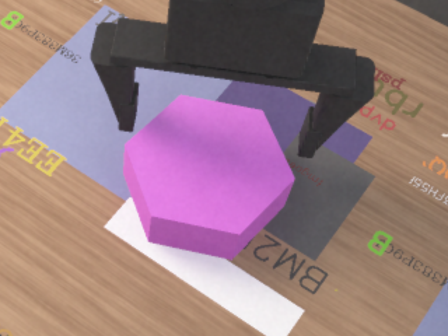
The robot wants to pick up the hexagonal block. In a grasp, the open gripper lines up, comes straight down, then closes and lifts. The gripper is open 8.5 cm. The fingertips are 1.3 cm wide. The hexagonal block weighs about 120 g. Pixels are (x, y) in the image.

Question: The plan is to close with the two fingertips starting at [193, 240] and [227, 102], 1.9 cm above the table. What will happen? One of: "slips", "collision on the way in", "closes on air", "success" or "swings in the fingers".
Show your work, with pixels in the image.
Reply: Way in: clear.
The fingers overlap it by 0.9 cm from their tips.
Width at the pads: 7.3 cm
Once gripped, the pads press on it head-on.
Weight: about 120 g
Center of mass: [205, 175], 0.2 cm horizontally from the middle of where it's gripped
The pads can hold that.
Answer: success
